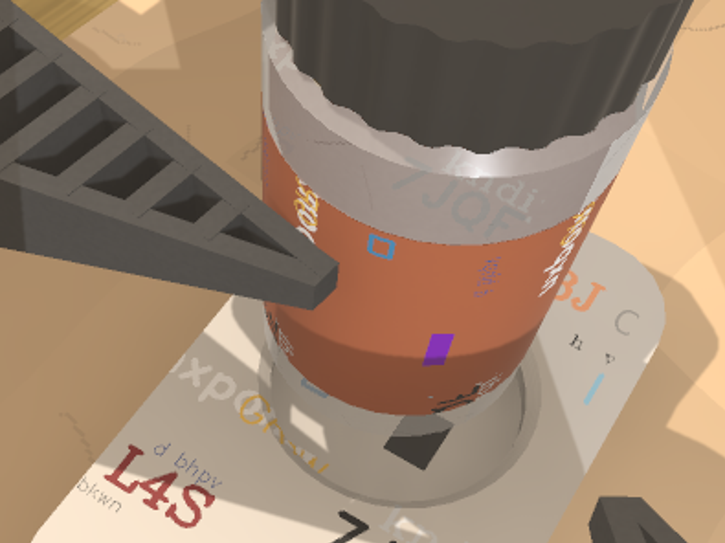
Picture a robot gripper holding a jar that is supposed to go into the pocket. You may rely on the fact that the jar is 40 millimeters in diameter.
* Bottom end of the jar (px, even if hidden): (393, 322)
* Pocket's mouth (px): (399, 378)
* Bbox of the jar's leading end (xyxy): [276, 226, 509, 429]
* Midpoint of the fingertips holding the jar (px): (445, 172)
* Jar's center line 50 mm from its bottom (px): (449, 84)
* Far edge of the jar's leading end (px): (414, 229)
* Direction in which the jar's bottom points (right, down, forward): [-0.01, 0.40, 0.92]
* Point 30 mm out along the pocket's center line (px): (426, 263)
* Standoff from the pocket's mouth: 10.7 mm
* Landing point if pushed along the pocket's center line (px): (385, 359)
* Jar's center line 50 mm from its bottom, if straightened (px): (447, 60)
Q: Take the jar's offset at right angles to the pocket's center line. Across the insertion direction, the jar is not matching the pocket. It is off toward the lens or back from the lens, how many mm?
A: Back from the lens, 2.9 mm.
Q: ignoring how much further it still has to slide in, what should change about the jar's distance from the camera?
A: make it closer
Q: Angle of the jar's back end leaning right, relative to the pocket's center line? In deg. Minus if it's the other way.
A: 1
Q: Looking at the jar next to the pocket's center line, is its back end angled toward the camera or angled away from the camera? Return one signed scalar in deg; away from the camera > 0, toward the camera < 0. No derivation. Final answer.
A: -4
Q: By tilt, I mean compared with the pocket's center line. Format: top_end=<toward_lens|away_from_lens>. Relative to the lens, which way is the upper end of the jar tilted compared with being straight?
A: top_end=toward_lens
